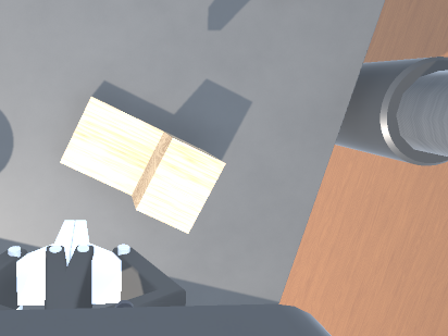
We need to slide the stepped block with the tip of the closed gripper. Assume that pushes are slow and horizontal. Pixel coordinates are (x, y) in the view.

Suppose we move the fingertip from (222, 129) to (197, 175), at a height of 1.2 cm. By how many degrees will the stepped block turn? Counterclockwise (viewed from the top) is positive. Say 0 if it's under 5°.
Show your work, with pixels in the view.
In the view, it goes mostly down.
The center of mass is at (153, 167).
The push's line passes right of the center of mass.
Pushing down, right of the center of mass, turns it clockwise.
Answer: -30
